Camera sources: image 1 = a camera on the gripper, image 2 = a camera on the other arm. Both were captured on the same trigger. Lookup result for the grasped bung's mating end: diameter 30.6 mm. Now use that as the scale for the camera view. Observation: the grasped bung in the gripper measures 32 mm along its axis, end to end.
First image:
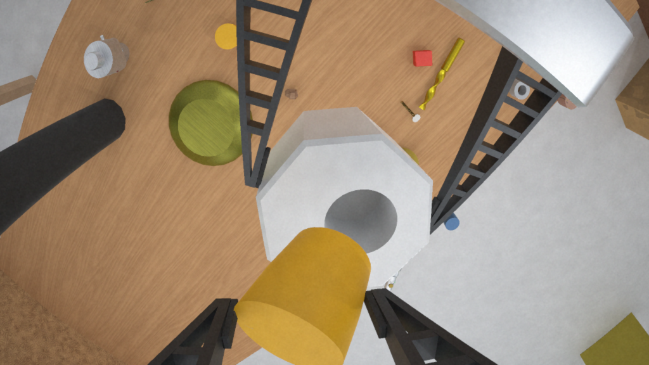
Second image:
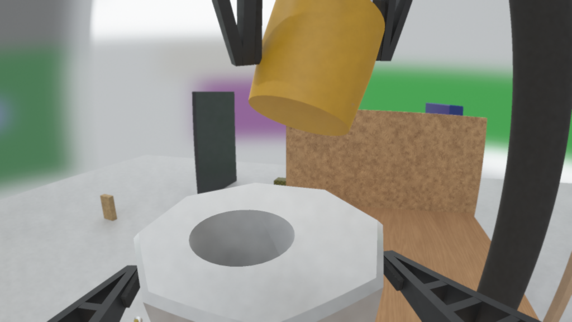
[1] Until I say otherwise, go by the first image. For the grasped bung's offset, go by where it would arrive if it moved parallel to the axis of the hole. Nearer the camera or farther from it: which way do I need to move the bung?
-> Farther from it.
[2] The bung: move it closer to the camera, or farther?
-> Farther
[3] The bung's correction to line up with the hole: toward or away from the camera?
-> Away
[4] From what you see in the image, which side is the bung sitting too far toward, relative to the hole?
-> The left
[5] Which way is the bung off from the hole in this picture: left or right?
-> left
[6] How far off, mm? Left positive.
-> 13.5 mm
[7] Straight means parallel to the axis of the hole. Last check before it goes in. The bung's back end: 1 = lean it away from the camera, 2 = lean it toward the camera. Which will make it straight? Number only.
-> 2
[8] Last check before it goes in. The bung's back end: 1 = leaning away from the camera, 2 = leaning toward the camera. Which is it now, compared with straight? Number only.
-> 1
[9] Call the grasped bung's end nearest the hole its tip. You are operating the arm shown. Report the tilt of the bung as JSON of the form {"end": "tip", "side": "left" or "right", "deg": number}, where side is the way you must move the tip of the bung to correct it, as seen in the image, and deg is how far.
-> {"end": "tip", "side": "left", "deg": 28.7}
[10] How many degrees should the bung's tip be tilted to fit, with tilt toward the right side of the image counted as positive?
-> -28.7°
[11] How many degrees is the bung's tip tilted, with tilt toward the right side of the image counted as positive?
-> 28.7°
